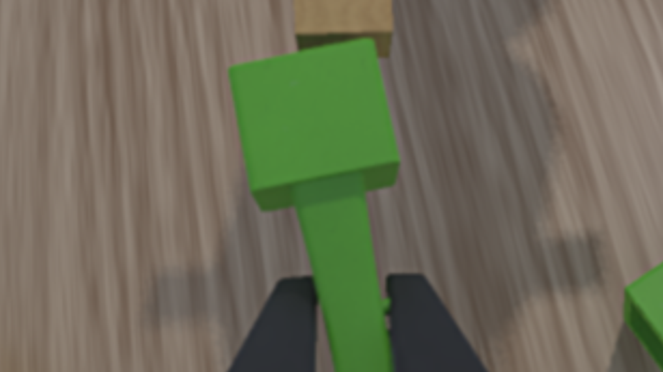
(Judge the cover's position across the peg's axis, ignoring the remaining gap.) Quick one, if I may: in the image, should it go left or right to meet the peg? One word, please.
right
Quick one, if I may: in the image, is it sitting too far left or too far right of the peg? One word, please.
left
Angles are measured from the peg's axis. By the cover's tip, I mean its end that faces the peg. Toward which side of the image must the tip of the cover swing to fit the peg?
Right
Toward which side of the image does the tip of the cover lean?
Left
